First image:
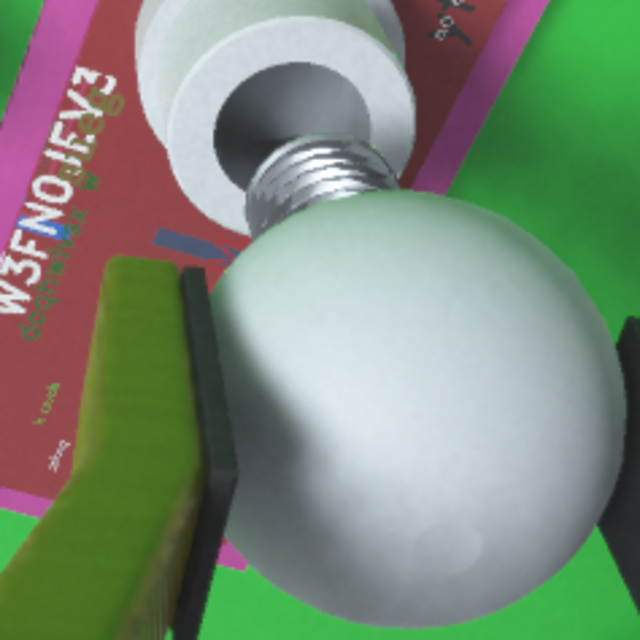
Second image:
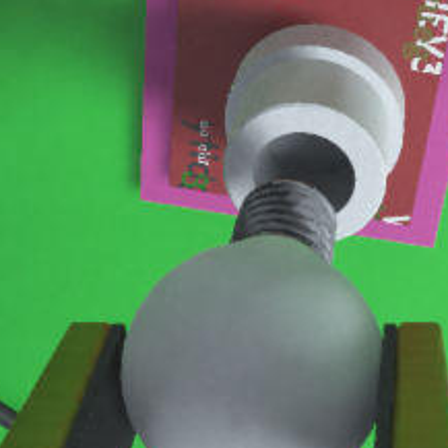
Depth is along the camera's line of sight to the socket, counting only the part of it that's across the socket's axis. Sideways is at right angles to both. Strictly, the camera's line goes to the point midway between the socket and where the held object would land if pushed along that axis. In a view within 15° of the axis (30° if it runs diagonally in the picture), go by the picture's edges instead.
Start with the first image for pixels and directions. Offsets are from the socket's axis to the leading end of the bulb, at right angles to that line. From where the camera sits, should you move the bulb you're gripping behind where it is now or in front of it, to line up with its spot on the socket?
In front

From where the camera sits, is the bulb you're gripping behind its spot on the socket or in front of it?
Behind

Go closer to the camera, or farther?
Closer.

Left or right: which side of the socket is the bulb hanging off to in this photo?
right

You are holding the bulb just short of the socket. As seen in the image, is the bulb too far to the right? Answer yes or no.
Yes

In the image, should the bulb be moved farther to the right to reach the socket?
No
